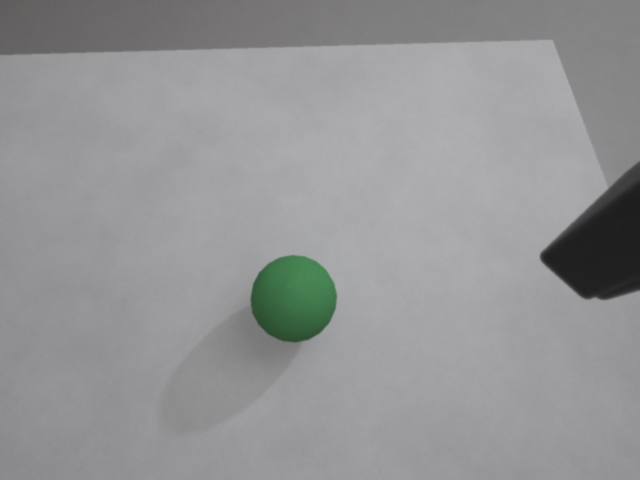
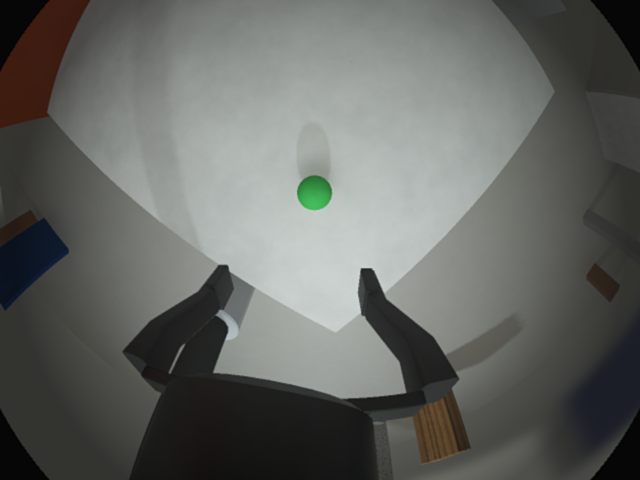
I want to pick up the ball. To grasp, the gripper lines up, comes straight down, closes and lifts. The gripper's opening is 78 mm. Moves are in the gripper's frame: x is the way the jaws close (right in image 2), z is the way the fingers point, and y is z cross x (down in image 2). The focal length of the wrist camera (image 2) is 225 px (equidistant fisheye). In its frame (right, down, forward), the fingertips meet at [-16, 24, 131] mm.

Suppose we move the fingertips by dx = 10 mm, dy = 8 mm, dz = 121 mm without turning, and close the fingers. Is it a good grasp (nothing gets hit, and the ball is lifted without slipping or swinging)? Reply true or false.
false

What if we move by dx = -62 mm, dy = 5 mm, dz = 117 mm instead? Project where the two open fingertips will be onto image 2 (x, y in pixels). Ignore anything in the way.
[219, 216] and [285, 216]

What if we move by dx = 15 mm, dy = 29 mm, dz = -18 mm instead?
[255, 332] and [381, 334]

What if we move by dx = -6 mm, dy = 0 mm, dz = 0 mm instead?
[223, 276] and [348, 280]

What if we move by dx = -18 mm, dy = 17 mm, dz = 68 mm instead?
[242, 247] and [326, 249]

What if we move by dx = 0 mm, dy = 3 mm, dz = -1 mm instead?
[232, 281] and [358, 285]

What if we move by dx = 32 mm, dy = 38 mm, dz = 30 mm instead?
[292, 294] and [388, 294]

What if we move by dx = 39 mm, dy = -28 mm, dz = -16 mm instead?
[284, 253] and [440, 253]

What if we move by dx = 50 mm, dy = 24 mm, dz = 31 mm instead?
[313, 281] and [411, 280]
